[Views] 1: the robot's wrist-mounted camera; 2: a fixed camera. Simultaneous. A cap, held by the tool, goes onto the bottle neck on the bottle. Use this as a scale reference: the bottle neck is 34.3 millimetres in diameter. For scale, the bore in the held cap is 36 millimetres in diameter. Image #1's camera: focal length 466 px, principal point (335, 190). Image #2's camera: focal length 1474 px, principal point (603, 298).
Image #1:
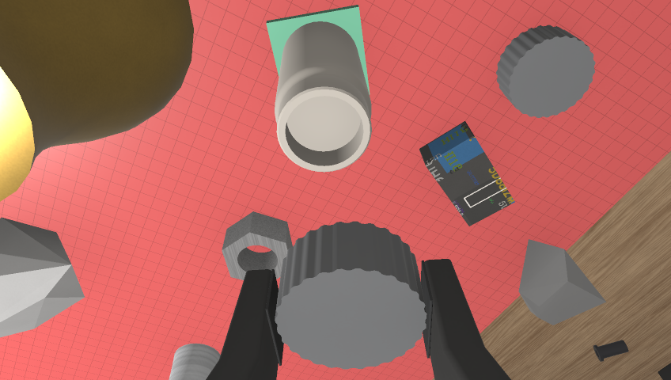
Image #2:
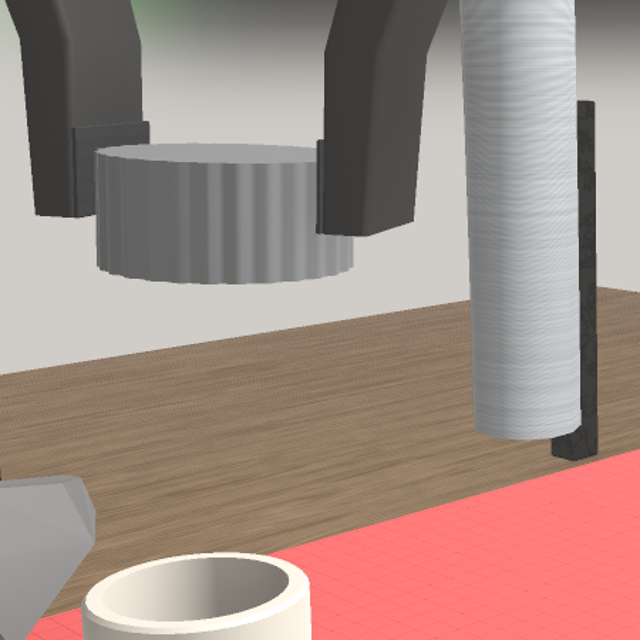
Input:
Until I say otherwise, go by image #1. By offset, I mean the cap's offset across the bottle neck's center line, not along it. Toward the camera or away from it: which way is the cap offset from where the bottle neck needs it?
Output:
Away
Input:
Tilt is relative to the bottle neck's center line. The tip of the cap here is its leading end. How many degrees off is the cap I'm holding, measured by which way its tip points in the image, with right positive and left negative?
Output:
3°
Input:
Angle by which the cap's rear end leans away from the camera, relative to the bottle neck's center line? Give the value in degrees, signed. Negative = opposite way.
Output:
0
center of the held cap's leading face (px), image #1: (349, 274)
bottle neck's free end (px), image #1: (324, 132)
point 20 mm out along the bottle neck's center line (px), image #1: (326, 161)
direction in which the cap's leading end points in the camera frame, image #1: [0.00, -0.57, 0.82]
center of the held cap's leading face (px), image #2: (227, 264)
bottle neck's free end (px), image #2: (197, 587)
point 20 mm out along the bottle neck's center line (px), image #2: (190, 463)
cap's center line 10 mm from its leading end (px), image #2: (227, 204)
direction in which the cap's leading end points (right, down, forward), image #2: [-0.04, 0.98, 0.17]
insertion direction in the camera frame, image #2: [0.01, 0.99, 0.16]
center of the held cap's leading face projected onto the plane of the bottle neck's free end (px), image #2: (241, 536)
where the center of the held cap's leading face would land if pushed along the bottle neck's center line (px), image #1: (340, 187)
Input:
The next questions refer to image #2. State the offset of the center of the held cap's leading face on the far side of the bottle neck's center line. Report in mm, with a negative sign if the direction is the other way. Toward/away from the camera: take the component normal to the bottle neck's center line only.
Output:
23.4
